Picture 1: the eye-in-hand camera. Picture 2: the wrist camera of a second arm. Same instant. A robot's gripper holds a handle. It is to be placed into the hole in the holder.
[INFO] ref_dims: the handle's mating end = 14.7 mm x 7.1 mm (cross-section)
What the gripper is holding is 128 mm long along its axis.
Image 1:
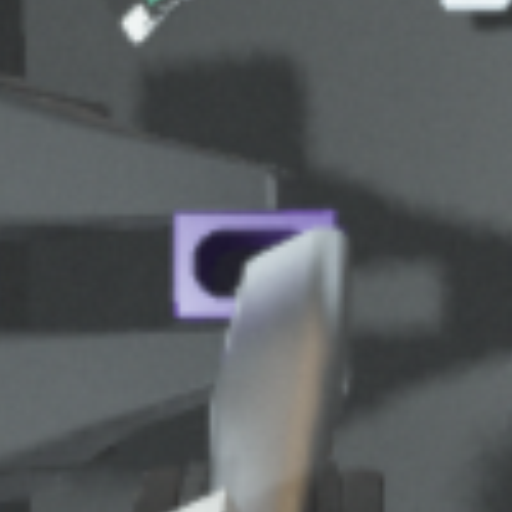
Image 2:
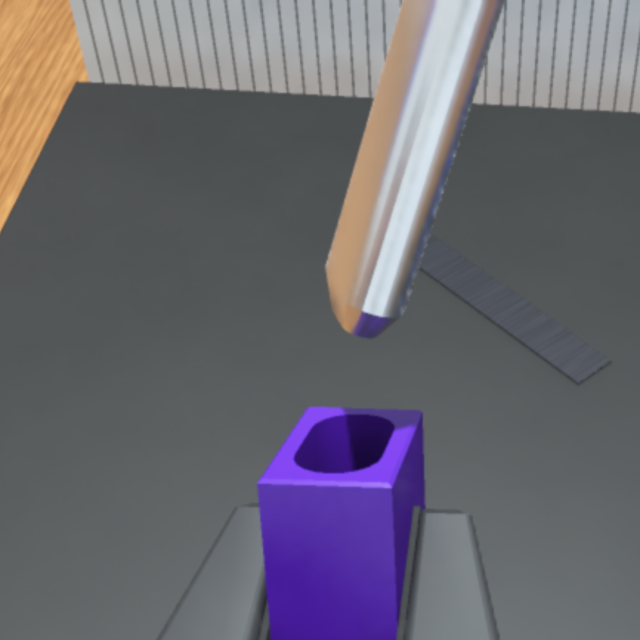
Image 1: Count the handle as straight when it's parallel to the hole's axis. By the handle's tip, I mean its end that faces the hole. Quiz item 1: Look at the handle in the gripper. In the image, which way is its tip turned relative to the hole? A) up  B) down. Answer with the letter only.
A

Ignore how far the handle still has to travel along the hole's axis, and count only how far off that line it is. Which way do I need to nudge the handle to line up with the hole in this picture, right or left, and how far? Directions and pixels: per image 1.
Left, 6.0 mm

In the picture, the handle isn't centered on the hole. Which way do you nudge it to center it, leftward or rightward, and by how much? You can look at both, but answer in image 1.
Leftward, 6.0 mm

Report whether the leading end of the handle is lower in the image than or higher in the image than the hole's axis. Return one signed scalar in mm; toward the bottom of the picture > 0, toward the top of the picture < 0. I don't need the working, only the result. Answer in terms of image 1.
0.4

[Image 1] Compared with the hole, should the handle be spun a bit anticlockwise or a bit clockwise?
clockwise

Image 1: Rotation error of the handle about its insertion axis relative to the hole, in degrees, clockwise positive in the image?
-27
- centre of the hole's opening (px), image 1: (255, 263)
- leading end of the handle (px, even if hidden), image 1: (297, 259)
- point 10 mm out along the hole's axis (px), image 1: (251, 258)
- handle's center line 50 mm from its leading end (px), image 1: (280, 387)
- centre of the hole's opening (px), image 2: (345, 441)
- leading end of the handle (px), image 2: (354, 321)
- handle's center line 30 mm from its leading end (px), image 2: (433, 64)
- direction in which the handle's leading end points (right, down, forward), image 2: [-0.34, 0.86, 0.38]
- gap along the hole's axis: 12.5 mm
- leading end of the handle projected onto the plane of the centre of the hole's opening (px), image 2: (359, 422)
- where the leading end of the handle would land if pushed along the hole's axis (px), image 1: (300, 266)
